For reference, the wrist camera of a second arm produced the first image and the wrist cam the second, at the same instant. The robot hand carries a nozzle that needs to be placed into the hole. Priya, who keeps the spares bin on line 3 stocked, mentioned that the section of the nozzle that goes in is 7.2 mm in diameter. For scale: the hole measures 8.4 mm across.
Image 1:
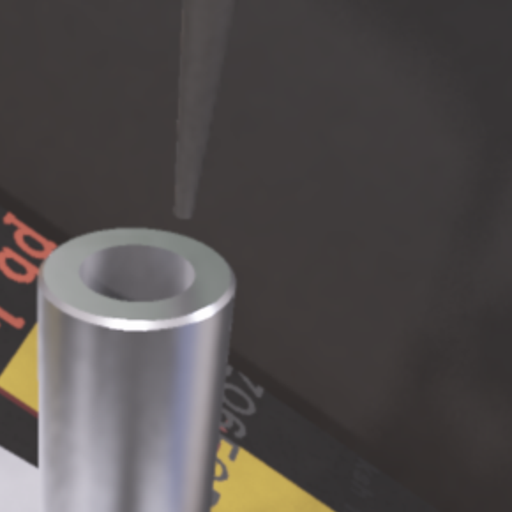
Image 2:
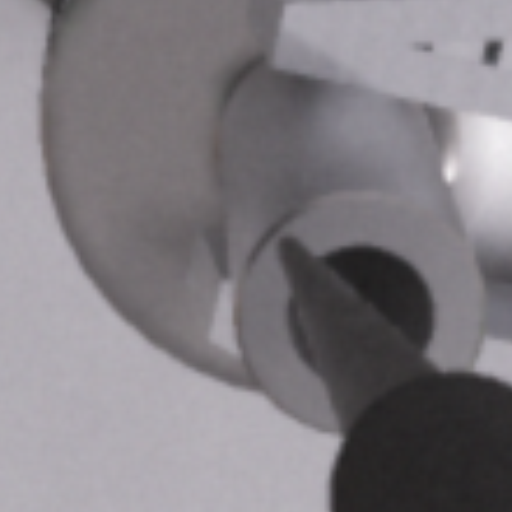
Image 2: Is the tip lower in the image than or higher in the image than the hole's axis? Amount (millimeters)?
Higher, 4.7 mm
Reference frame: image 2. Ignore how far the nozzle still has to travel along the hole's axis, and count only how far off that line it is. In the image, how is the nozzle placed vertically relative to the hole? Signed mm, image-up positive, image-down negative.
+4.7 mm
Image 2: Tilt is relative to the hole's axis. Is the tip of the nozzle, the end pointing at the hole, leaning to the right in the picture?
No
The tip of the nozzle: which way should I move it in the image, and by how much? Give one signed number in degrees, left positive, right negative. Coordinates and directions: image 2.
-7°
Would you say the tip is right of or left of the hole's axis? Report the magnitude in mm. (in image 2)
Left, 4.0 mm
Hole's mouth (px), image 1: (136,272)
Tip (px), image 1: (183,213)
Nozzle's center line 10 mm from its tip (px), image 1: (199,84)
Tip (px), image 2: (288,248)
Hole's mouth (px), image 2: (361,317)
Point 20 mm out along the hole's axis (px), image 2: (382,422)
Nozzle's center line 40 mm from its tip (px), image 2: (432,464)
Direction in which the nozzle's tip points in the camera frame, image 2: [-0.25, -0.39, 0.89]
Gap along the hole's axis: 2.1 mm
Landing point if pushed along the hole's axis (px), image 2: (287,238)
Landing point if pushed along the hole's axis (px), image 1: (181,240)
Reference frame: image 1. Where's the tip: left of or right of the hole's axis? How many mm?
Right, 3.2 mm
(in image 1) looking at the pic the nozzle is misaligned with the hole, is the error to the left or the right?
to the right
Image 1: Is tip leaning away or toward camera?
away
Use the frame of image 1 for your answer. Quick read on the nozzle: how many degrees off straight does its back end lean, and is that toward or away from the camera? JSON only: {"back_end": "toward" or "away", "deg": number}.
{"back_end": "toward", "deg": 7}
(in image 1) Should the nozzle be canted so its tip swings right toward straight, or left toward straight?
Right
